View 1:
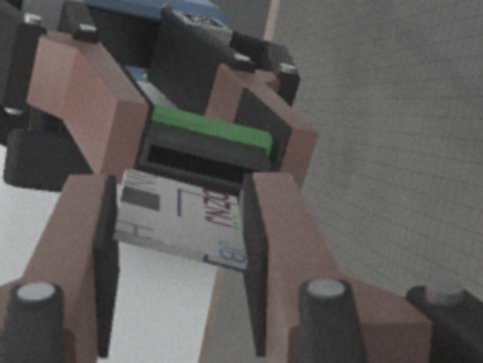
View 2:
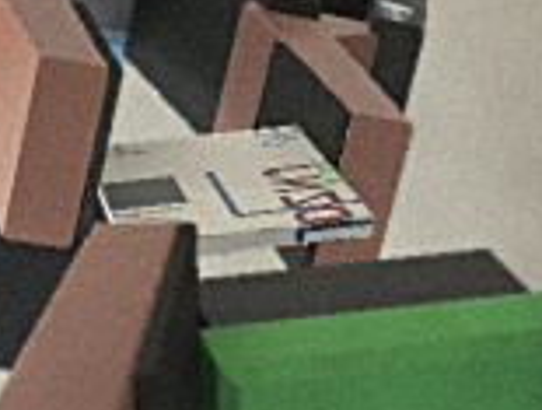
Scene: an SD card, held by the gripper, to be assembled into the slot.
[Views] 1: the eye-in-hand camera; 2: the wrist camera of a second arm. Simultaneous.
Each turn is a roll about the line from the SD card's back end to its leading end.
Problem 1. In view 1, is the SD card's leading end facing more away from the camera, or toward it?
away
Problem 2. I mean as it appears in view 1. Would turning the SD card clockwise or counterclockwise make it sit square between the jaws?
counterclockwise
